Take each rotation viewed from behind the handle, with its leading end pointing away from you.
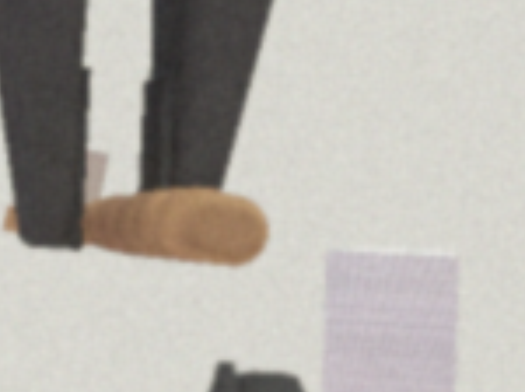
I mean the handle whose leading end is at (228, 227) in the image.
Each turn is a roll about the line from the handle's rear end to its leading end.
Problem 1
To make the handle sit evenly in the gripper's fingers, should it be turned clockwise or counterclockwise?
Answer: clockwise
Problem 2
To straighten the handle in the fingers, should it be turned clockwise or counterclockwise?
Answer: clockwise
